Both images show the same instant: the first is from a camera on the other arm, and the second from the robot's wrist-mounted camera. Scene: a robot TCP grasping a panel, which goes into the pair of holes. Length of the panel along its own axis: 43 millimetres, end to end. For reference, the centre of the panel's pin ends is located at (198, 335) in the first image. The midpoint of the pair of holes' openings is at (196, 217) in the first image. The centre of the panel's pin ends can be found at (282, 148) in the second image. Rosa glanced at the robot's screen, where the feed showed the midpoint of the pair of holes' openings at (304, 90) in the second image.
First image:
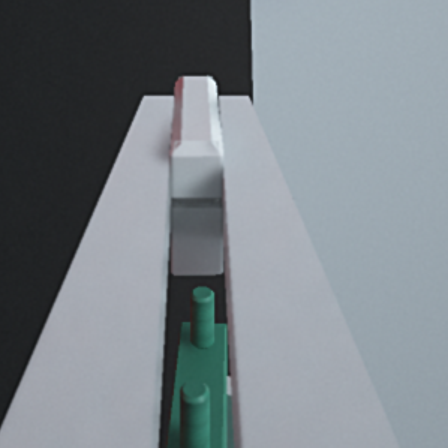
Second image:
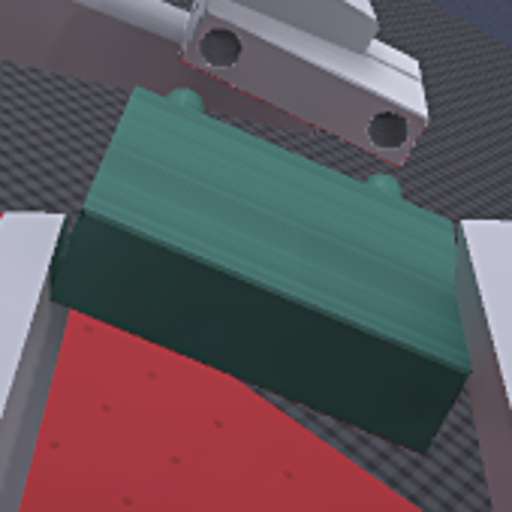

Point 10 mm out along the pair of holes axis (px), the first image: (196, 264)
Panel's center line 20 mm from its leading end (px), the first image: (198, 430)
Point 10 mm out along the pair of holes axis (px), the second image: (304, 119)
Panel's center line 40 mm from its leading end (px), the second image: (259, 320)
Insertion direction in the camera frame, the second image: [0.01, -0.27, 0.96]
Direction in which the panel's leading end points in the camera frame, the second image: [0.05, -0.26, 0.97]
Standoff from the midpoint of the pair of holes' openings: 23 mm
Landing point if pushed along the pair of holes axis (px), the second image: (286, 77)
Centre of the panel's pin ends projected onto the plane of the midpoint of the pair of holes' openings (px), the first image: (198, 226)
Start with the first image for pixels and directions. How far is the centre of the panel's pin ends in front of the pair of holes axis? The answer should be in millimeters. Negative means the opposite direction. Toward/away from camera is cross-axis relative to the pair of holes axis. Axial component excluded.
3
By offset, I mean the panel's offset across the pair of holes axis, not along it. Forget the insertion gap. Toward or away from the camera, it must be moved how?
Away from the camera
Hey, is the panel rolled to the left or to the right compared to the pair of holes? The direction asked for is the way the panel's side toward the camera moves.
Left
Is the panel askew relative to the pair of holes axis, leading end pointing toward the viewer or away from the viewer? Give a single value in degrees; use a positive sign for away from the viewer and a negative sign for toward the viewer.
2
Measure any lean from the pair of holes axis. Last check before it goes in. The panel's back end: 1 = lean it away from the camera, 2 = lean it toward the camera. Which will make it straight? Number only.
1
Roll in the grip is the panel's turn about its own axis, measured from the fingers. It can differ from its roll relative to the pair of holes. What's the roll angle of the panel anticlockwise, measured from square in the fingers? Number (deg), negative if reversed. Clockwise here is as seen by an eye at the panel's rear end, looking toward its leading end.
-22
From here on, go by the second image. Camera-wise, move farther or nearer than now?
Farther
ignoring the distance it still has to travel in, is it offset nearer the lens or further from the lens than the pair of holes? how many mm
nearer the lens, 2 mm
